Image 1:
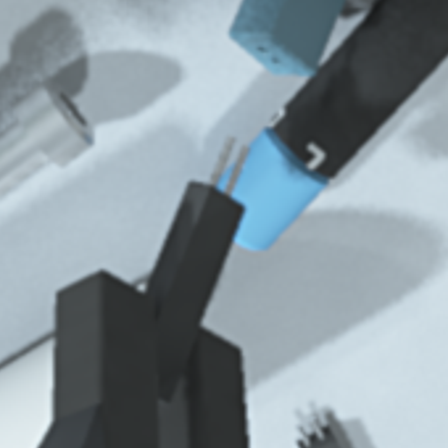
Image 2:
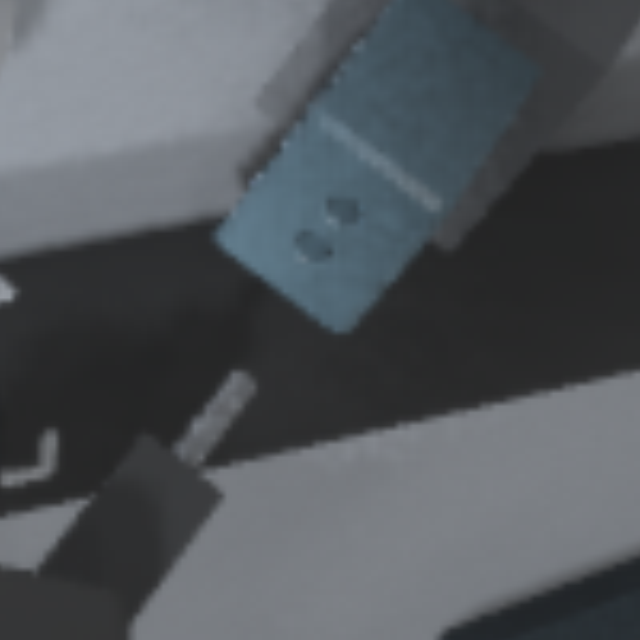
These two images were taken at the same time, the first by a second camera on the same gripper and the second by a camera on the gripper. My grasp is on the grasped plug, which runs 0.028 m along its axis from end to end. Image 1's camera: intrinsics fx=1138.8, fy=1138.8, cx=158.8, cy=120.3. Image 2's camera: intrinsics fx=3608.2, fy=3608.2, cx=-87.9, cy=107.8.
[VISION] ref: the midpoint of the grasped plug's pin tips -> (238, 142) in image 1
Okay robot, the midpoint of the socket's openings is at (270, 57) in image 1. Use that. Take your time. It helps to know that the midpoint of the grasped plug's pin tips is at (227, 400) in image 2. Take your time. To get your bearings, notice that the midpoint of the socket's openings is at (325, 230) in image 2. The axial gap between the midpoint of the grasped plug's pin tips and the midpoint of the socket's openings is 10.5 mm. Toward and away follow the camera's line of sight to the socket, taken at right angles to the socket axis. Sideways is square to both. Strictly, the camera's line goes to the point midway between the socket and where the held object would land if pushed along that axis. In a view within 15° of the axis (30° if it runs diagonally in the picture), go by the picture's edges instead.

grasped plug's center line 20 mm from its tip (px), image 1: (168, 317)
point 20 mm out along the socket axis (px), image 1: (201, 222)
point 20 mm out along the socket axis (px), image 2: (101, 552)
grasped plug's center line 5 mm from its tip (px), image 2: (165, 484)
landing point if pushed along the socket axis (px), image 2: (339, 239)
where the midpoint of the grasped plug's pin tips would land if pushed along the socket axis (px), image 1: (274, 57)

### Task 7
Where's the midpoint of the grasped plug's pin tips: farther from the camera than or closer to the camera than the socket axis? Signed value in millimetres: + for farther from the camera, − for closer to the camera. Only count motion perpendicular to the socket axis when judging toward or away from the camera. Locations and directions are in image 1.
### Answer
0

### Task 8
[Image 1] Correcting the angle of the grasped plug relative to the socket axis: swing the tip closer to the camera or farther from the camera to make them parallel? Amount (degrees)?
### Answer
farther, 3°

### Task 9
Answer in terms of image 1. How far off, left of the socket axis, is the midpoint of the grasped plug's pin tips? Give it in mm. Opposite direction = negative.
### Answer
0

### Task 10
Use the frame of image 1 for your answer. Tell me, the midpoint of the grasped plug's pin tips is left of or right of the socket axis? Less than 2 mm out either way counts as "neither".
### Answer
neither

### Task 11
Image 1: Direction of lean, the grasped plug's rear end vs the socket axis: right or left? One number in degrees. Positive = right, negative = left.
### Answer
+1

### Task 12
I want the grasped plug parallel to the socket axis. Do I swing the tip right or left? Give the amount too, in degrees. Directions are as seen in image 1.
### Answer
right, 1°

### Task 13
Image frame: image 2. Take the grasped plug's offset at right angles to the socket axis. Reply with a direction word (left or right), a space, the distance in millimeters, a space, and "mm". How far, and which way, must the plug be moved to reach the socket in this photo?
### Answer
left 1 mm
